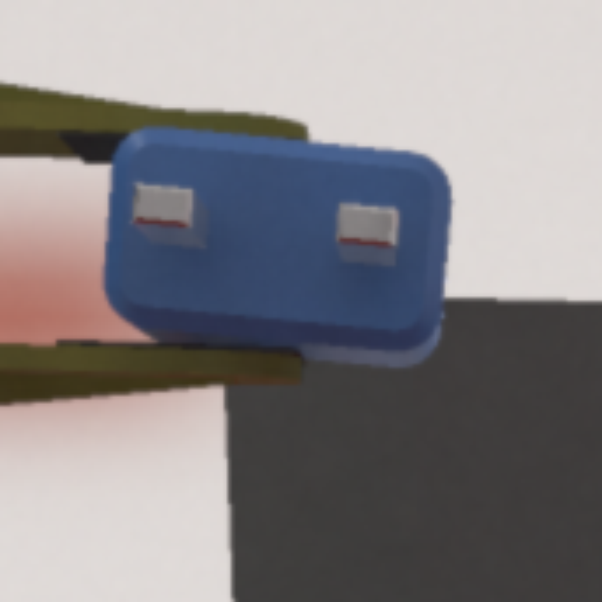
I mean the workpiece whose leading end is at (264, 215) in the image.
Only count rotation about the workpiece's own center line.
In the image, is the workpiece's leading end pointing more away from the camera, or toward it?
toward

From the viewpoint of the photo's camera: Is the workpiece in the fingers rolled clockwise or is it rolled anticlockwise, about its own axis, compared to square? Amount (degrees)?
clockwise, 3.6 degrees

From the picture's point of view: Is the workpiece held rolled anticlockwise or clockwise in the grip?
clockwise
